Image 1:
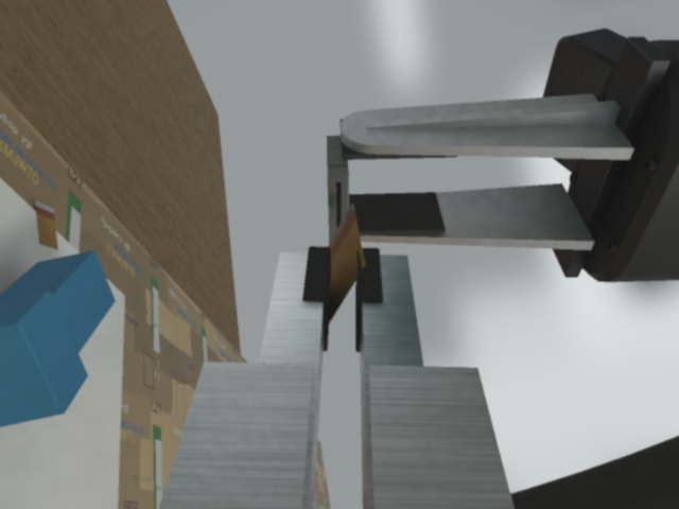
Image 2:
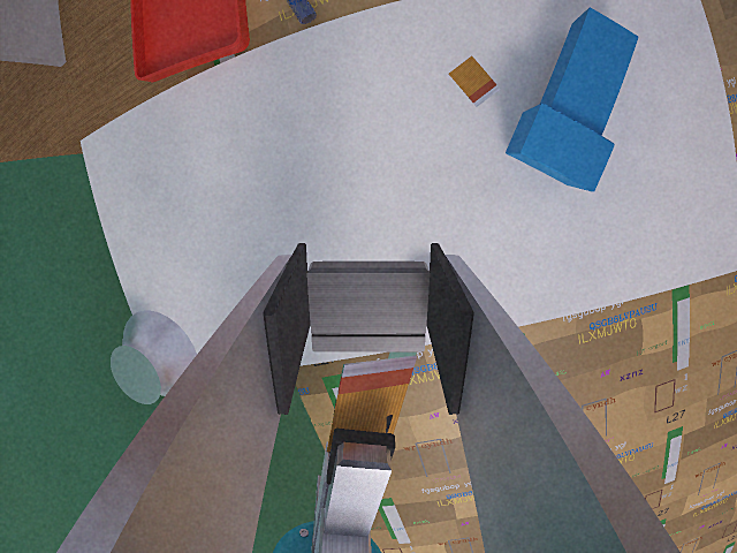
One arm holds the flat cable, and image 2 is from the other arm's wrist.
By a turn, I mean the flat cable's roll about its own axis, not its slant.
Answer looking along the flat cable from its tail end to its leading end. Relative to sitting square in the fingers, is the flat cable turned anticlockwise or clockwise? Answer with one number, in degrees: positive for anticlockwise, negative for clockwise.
-26

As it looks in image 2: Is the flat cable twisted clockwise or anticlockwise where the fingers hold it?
anticlockwise

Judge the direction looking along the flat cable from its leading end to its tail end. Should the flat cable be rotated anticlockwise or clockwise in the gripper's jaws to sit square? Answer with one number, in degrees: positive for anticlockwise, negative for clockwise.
-26

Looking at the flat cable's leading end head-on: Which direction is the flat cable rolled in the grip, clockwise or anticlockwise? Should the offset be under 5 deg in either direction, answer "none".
anticlockwise
